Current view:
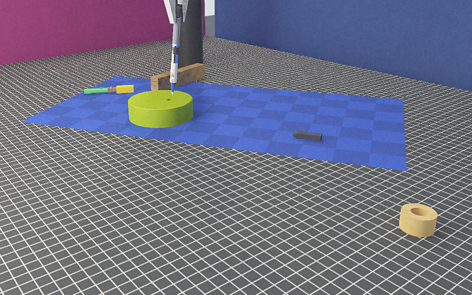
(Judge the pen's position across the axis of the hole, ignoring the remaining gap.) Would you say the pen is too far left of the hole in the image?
No
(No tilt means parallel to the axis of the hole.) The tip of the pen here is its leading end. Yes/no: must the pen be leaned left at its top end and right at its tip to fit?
yes
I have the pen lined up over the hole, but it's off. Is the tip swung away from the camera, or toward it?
Away from the camera.
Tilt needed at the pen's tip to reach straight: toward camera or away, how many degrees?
Toward, 9°
